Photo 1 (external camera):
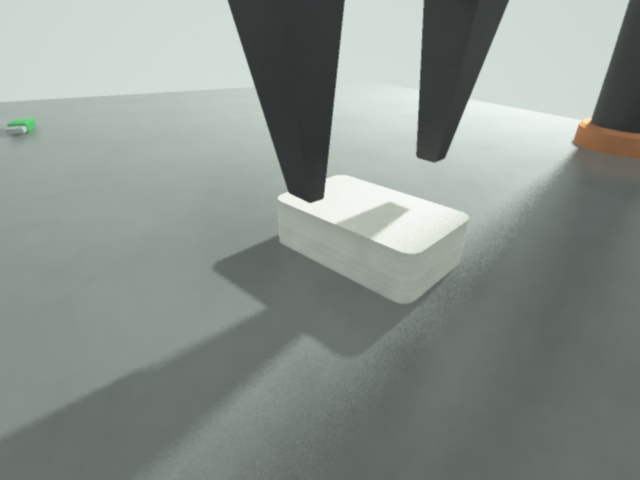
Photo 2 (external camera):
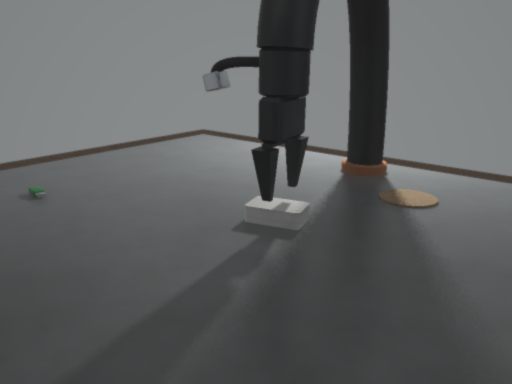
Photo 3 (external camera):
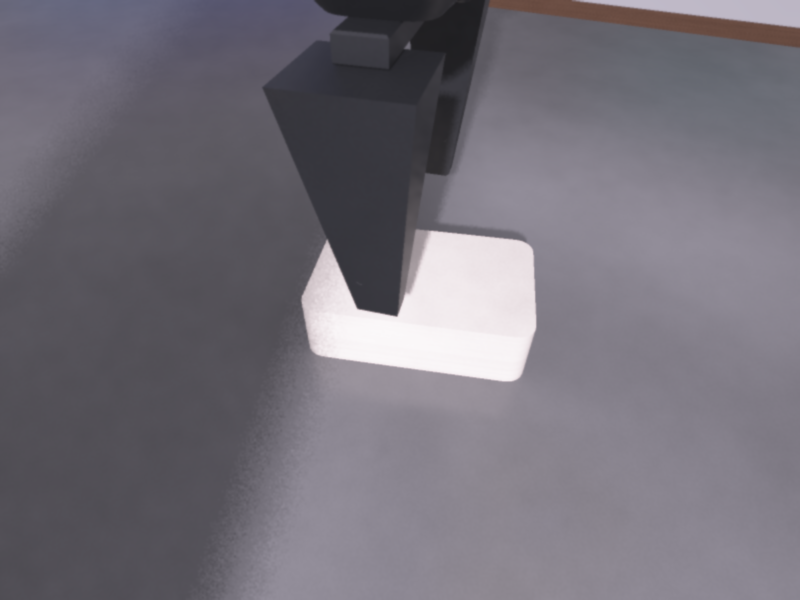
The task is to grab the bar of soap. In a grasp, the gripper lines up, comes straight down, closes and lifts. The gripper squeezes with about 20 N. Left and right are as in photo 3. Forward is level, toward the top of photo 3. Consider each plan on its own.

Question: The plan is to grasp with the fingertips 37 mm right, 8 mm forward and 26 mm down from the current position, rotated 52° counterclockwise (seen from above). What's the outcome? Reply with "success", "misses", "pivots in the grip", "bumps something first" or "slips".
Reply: slips

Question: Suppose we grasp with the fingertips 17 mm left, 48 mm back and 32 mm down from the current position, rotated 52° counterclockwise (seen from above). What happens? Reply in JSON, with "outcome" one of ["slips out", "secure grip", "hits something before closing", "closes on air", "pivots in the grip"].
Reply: {"outcome": "hits something before closing"}

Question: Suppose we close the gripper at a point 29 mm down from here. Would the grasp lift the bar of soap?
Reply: Yes

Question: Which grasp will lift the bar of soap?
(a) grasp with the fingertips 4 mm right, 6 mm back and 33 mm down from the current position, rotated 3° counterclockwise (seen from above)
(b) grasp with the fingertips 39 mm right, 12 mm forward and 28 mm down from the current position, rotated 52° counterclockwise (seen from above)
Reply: (a)

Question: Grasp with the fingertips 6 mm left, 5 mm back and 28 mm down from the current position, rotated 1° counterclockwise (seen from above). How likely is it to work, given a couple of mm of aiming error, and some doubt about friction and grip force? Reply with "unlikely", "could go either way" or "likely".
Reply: likely

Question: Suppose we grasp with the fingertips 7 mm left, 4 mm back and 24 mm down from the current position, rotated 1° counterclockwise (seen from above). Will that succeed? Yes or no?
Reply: Yes

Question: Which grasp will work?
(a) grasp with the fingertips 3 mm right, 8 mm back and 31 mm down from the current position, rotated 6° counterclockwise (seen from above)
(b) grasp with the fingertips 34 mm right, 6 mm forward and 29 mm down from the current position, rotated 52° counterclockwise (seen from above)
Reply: (a)

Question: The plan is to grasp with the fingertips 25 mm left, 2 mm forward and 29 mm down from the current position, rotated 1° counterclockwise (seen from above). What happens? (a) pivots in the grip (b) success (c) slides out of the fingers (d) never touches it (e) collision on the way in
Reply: b
